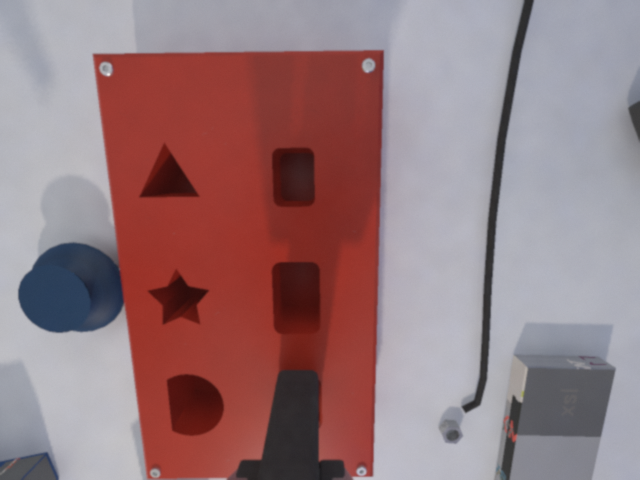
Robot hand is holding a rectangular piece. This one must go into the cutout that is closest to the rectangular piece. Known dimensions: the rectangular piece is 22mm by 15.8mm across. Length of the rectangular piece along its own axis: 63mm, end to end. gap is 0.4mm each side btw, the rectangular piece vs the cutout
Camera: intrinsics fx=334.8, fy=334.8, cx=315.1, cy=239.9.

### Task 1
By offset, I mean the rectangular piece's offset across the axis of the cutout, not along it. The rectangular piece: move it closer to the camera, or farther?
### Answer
Farther
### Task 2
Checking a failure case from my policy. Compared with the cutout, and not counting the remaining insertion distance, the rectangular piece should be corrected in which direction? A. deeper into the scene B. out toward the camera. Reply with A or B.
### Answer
A
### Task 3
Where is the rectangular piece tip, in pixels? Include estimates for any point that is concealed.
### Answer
(298, 393)
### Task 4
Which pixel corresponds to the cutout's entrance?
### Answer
(298, 404)
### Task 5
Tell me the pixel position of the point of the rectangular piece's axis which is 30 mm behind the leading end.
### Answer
(293, 455)
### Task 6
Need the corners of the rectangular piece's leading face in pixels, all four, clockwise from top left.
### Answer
(280, 370), (315, 370), (315, 415), (281, 415)
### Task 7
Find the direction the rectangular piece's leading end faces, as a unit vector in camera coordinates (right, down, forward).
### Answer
[0.00, -0.19, 0.98]
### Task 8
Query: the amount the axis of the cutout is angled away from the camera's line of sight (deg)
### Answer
37°
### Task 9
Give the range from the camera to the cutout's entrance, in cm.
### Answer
15.0 cm
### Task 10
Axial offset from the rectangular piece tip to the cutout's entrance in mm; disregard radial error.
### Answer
1.3 mm
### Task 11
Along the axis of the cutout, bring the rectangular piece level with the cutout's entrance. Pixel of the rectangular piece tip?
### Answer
(298, 391)
